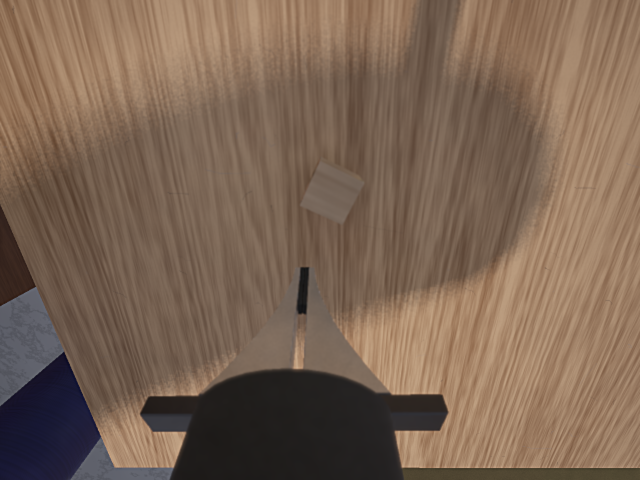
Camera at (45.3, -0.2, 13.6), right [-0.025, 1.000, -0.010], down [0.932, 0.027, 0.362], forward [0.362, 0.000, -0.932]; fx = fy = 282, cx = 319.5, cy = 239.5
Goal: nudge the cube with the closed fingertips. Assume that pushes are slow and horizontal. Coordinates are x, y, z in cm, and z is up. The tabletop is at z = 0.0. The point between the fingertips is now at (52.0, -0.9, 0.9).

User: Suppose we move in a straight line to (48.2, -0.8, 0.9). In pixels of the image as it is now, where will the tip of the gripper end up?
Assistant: (306, 196)

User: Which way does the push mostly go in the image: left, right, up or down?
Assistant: up

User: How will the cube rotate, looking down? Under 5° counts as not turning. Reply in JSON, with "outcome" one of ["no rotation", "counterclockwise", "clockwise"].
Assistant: {"outcome": "clockwise"}
